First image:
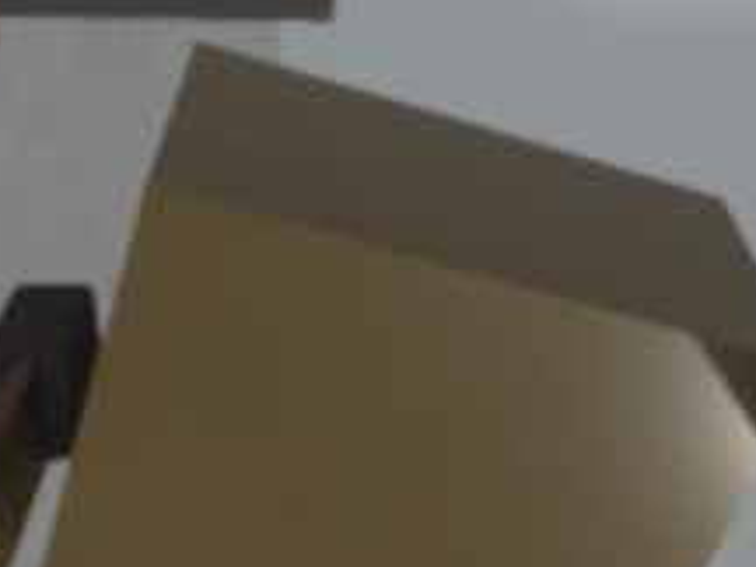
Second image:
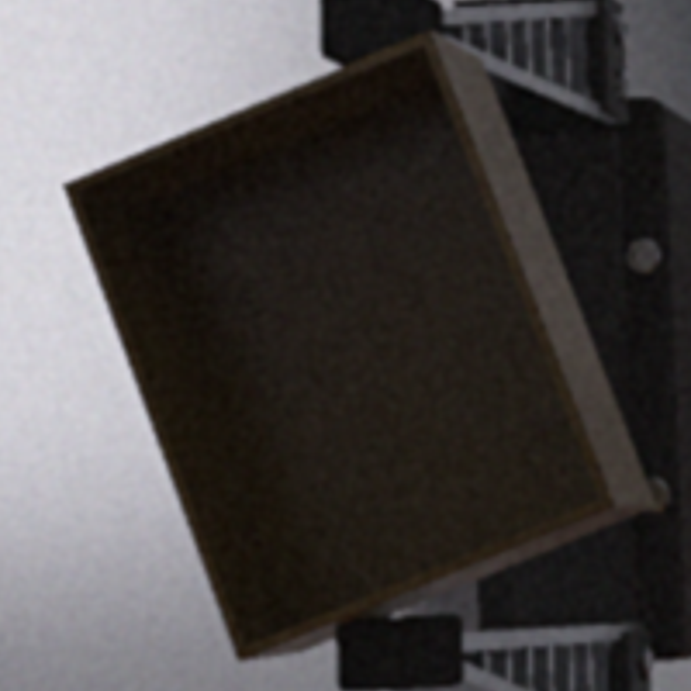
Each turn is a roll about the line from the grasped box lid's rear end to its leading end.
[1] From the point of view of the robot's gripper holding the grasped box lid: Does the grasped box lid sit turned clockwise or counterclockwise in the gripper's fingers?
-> clockwise

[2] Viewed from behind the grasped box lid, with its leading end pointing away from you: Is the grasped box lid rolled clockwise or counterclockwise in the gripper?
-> clockwise

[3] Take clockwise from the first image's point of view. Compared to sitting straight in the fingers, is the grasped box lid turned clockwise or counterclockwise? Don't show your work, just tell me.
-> clockwise

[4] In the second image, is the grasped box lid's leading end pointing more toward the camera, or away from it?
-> toward
